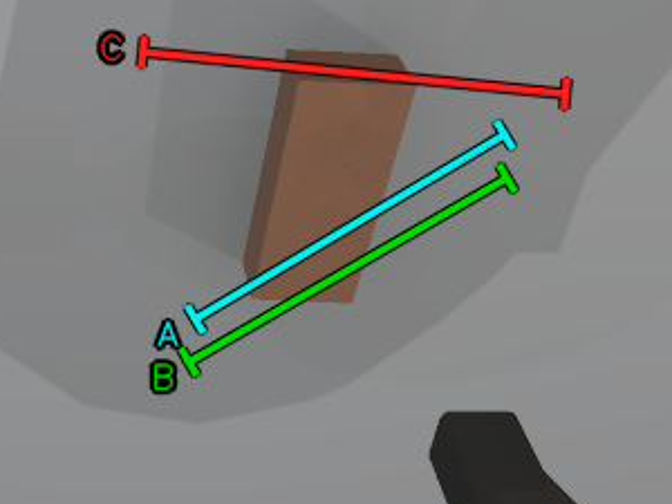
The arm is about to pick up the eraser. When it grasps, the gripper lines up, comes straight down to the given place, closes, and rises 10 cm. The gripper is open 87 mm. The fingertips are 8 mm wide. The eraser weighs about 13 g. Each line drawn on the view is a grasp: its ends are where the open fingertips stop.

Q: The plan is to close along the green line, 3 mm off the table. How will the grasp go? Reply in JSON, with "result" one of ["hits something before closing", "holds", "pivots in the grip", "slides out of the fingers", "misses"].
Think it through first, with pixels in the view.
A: Open fingertips: (189, 362) and (506, 178)
Way in: clear.
The fingers overlap it by 9 mm from their tips.
They meet a corner or a slope.
That's too steep for friction to hold.
Answer: {"result": "slides out of the fingers"}
